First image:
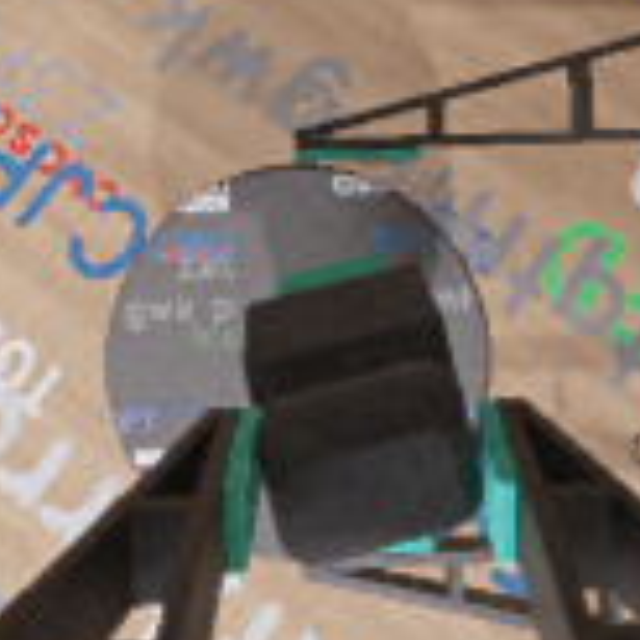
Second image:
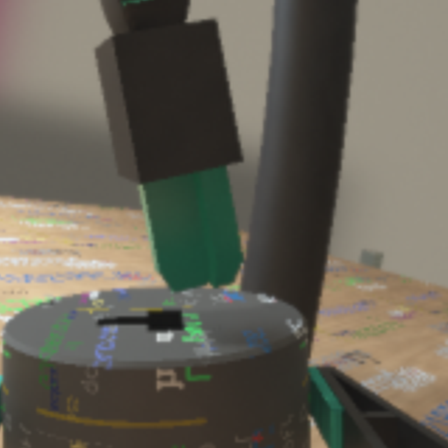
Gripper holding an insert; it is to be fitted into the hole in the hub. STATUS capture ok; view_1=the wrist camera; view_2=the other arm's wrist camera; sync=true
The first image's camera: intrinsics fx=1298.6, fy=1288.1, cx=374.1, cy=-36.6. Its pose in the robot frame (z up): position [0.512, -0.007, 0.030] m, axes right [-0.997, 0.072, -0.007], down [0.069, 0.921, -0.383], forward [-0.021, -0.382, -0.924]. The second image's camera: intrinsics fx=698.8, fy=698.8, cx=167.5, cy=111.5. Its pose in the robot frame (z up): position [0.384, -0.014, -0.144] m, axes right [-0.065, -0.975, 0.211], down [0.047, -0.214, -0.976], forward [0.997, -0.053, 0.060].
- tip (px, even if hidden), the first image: [339, 305]
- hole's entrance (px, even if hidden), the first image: [319, 377]
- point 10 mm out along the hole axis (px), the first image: [317, 387]
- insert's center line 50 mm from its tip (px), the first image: [364, 429]
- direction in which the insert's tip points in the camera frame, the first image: [-0.08, -0.01, 1.00]
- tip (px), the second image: [198, 284]
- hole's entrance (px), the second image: [140, 320]
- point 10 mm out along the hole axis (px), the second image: [139, 268]
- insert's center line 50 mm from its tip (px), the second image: [149, 23]
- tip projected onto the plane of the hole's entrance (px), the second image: [199, 323]
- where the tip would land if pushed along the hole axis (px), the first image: [340, 300]
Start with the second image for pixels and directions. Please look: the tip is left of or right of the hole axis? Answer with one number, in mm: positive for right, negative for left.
11.3
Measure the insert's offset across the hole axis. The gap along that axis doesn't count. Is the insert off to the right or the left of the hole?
It's off to the right.
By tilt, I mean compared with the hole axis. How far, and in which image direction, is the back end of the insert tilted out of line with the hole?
10° to the left
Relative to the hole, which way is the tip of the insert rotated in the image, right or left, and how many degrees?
Right, 10 degrees
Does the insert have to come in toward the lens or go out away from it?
out
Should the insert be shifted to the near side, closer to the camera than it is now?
No
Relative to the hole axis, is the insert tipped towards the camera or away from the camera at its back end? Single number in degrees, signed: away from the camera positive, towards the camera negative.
-4
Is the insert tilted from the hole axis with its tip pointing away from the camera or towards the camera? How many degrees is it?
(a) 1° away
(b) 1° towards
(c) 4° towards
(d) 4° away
d
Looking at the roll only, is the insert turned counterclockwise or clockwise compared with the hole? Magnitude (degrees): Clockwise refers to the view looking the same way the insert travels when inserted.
counterclockwise, 12°
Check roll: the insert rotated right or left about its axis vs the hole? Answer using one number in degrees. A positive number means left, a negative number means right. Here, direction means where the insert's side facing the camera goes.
-12
